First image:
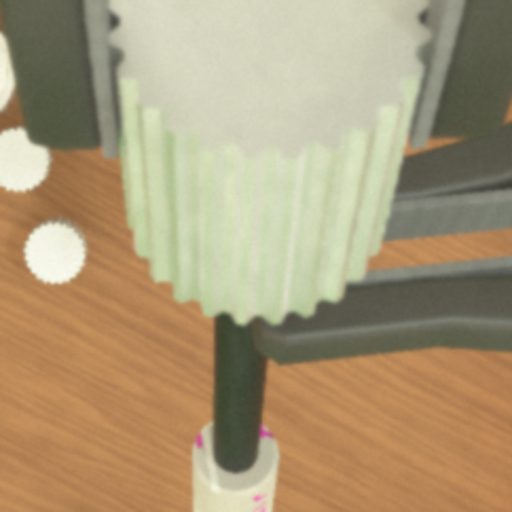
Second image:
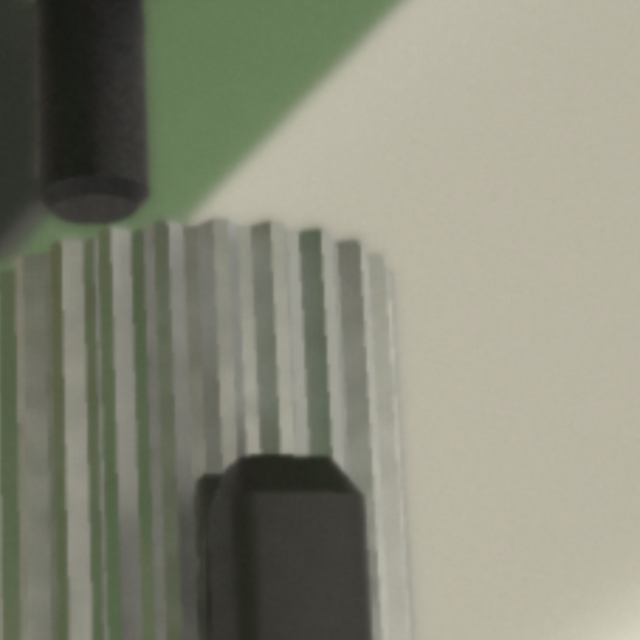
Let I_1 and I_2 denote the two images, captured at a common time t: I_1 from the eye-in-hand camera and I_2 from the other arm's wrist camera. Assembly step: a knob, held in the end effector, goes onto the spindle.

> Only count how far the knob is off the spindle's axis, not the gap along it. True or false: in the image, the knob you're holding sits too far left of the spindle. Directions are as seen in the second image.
False
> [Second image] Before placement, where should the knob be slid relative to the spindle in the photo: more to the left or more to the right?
It should be slid more to the left.
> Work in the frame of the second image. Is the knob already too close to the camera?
No
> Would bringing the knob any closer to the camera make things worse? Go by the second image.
No
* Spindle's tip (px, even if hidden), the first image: (250, 183)
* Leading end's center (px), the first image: (256, 207)
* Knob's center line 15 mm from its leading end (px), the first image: (263, 97)
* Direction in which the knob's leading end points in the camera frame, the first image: [0.02, 0.32, 0.95]
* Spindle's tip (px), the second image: (94, 210)
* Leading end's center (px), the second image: (188, 289)
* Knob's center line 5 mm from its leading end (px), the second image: (191, 380)
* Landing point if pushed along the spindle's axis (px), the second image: (185, 213)
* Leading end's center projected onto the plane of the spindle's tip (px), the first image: (254, 234)
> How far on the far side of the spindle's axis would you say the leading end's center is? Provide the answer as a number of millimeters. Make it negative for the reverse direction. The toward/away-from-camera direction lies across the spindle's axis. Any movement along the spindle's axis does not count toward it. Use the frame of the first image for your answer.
-4.9
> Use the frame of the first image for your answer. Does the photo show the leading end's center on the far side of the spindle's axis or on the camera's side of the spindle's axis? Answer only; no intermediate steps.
Camera's side
